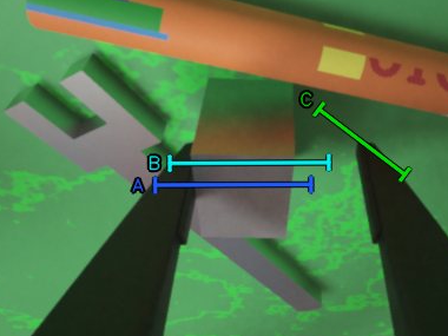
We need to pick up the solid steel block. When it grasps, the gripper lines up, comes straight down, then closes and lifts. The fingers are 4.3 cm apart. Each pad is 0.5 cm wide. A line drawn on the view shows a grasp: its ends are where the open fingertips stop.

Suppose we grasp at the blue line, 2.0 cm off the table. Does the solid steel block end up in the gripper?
Yes.
